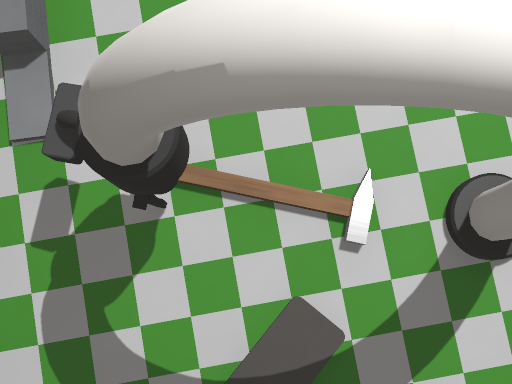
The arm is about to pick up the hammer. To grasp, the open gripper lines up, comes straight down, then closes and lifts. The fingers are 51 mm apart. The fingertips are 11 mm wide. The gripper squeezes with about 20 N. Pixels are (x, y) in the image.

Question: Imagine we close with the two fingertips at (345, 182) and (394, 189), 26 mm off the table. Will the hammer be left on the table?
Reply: Yes.
